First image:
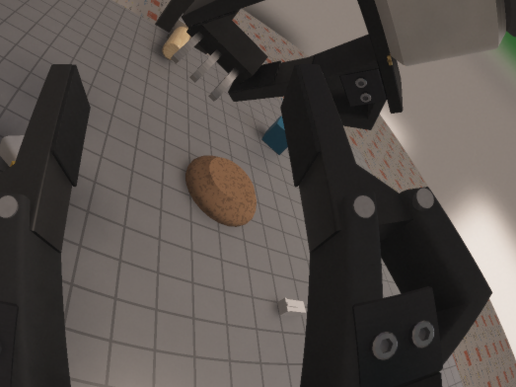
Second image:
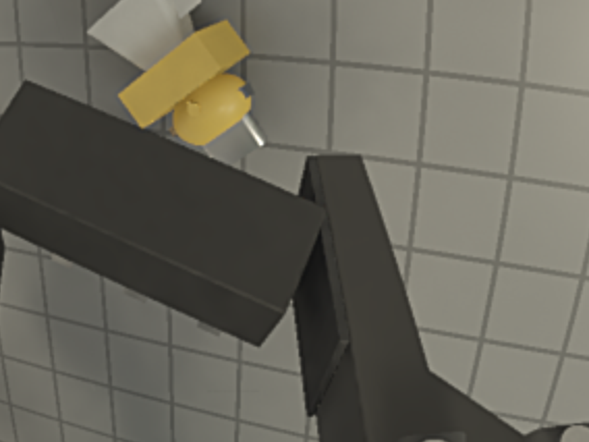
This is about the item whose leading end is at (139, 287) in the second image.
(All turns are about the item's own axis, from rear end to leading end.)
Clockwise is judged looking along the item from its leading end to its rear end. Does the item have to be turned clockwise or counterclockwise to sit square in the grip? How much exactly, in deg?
Clockwise, 25.3 degrees
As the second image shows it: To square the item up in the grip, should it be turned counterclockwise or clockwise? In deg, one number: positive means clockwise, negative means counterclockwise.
-25.3
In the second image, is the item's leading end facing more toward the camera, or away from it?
Away
